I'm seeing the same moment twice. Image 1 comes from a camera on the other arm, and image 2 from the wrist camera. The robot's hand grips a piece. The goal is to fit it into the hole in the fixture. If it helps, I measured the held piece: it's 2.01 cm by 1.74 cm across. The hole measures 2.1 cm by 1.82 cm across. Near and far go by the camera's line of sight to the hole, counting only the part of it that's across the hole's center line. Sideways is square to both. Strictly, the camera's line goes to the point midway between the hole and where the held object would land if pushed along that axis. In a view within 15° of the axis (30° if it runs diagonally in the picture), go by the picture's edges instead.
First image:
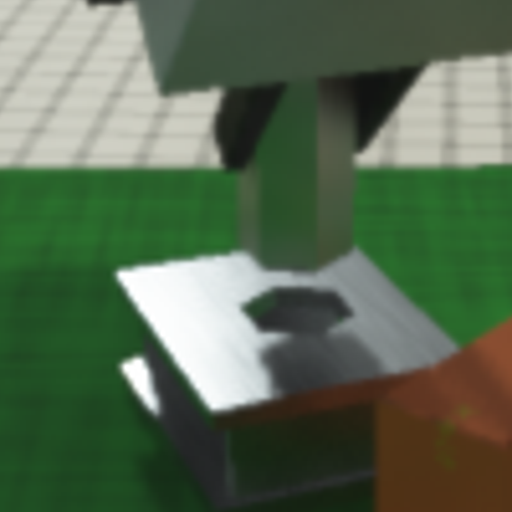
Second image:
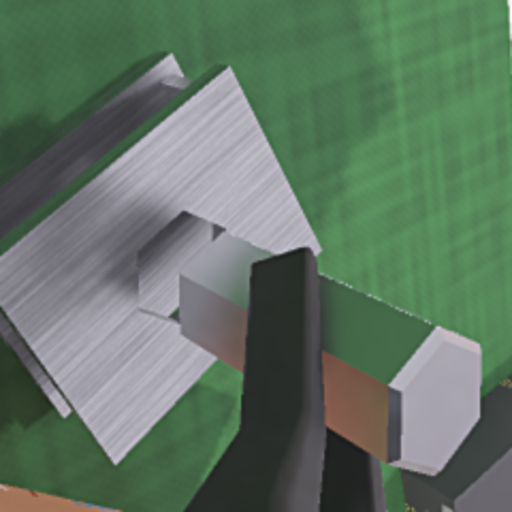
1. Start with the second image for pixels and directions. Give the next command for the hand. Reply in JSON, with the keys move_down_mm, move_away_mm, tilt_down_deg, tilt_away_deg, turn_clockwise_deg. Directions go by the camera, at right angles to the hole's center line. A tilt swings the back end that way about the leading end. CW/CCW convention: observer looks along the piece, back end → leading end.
{"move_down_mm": 0.0, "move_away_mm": 0.0, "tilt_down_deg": 0, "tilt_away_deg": 0, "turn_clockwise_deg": 0}
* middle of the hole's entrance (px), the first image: [296, 309]
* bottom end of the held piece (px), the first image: [296, 253]
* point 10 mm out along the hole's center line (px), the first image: [296, 258]
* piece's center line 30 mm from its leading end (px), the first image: [294, 89]
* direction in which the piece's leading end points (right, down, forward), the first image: [-0.04, 0.94, 0.34]
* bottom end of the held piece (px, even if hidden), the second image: [219, 287]
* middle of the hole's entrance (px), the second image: [183, 268]
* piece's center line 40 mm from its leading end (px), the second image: [394, 379]
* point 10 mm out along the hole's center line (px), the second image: [216, 286]
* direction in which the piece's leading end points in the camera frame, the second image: [-0.64, -0.08, 0.76]
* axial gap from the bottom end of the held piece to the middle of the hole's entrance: 10.8 mm
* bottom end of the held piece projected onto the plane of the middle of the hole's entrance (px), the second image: [183, 268]
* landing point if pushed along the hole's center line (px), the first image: [297, 309]
